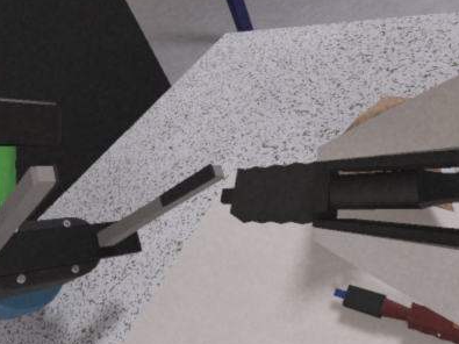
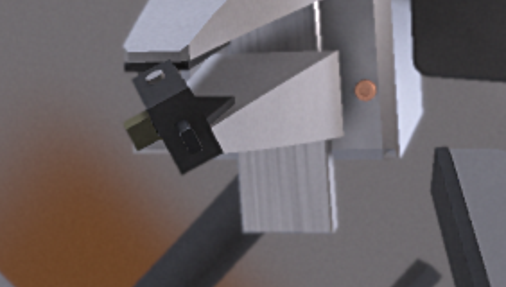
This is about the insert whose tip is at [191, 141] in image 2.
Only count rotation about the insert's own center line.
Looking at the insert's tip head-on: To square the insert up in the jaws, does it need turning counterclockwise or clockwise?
clockwise
